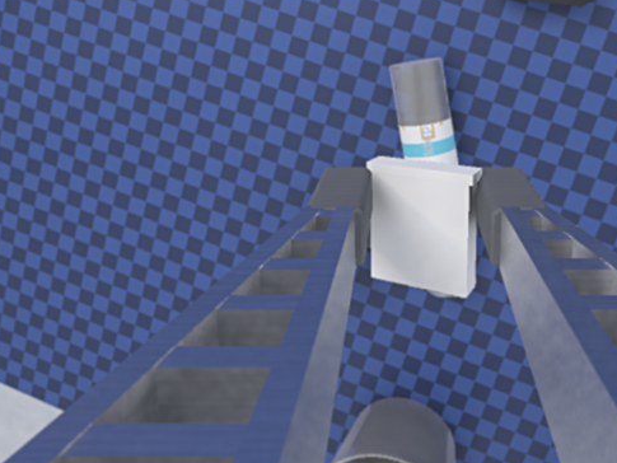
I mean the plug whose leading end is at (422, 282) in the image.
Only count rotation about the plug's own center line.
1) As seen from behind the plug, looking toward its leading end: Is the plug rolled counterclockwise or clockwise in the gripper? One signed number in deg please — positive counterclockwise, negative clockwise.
-25.3
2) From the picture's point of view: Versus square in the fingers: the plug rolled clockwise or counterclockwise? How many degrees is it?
25.3° clockwise
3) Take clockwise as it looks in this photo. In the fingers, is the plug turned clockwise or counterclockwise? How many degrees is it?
25.3° clockwise
